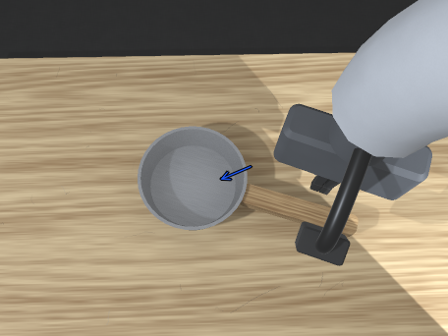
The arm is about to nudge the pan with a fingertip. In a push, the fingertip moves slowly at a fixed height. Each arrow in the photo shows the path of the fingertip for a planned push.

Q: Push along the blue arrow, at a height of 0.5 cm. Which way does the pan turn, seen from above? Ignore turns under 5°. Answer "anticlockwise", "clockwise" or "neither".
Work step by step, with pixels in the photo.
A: The push goes from (250, 166) to (221, 178).
In the photo, it goes mostly left.
The center of mass is at (203, 185).
The push's line passes through the center of mass.
Pushing left, through the center of mass, slides it with almost no turn.
Answer: neither
